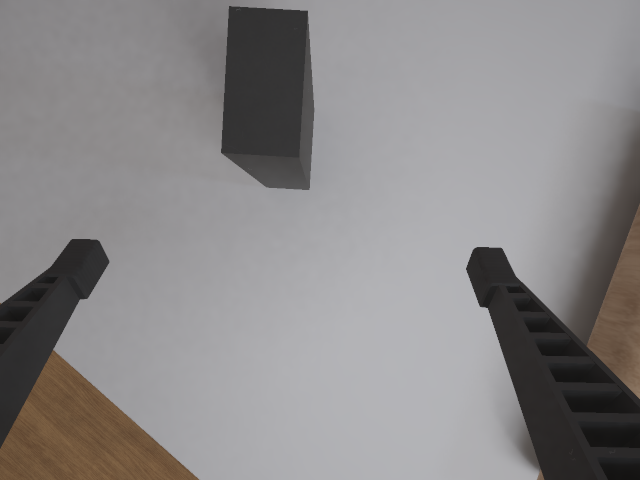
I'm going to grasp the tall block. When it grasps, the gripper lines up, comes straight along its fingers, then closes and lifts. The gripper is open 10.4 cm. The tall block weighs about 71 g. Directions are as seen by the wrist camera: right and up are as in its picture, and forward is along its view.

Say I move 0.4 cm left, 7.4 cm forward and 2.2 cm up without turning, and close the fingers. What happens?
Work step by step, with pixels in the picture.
Open fingertips: [182, 201] and [400, 205]
Their height above the table: 1.3 cm
Way in: clear.
Between the pads: nothing. They close 0.7 cm to the side of it.
Answer: The fingers miss it, and close on air.

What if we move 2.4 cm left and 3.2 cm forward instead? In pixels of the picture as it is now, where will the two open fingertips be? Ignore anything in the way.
[89, 248] and [370, 254]

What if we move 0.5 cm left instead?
[89, 250] and [453, 258]

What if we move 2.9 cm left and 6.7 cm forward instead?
[123, 246] and [350, 251]
